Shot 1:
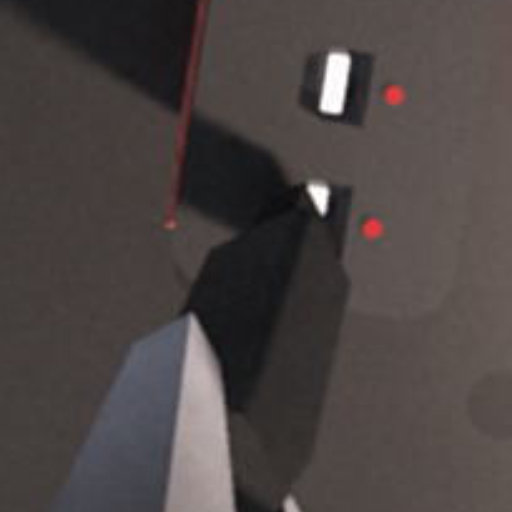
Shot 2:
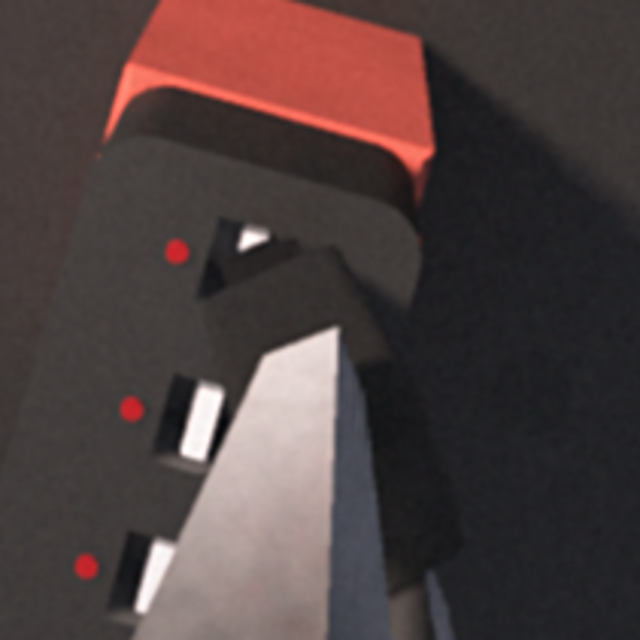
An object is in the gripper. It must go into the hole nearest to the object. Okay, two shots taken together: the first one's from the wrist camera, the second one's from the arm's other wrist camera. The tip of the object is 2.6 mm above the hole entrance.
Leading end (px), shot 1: (293, 226)
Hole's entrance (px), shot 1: (314, 218)
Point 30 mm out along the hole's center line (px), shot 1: (331, 318)
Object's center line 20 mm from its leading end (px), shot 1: (267, 303)
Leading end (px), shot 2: (270, 282)
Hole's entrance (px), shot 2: (246, 270)
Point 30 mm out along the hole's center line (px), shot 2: (221, 403)
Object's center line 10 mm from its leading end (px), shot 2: (284, 317)
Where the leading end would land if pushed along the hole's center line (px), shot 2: (271, 272)
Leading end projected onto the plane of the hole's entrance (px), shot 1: (292, 218)
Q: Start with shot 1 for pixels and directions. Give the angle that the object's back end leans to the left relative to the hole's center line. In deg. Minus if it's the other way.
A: 10
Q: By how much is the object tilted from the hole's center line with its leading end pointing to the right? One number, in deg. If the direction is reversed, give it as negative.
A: 10
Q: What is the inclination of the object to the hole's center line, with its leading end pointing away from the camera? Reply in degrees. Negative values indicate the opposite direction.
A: -2
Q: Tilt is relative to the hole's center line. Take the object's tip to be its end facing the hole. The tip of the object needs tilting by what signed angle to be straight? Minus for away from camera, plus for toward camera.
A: -2°
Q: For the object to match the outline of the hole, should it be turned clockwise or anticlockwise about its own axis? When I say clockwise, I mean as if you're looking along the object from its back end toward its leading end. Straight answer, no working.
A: Clockwise
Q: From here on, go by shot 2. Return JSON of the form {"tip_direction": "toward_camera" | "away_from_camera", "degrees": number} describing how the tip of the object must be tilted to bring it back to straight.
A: {"tip_direction": "toward_camera", "degrees": 4}
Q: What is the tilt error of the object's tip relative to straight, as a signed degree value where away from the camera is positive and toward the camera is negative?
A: +4°
